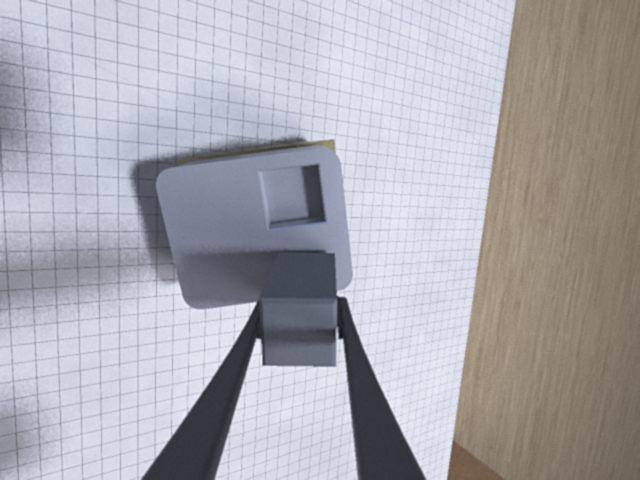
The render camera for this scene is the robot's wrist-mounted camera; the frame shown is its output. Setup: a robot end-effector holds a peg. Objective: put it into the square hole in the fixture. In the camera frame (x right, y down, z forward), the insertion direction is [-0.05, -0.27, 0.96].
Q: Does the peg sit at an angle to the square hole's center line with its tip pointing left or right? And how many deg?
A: 4° right

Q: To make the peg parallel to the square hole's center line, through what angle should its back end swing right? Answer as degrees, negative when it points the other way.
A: 4
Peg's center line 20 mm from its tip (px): (303, 298)

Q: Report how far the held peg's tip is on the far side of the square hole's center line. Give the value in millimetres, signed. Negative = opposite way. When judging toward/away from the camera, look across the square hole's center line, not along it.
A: 33

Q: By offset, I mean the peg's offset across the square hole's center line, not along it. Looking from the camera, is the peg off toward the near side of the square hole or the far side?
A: Far side
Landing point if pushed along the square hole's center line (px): (306, 276)
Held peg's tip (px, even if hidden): (307, 278)
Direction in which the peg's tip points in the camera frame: [0.02, -0.27, 0.96]
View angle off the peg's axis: 22°

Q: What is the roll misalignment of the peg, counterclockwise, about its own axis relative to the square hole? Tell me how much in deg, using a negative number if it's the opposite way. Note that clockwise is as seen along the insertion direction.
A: -7

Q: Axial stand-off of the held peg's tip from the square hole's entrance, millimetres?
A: Hard to tell from nearly end-on: roughly 0 to 11 mm. A look from the side would settle it.
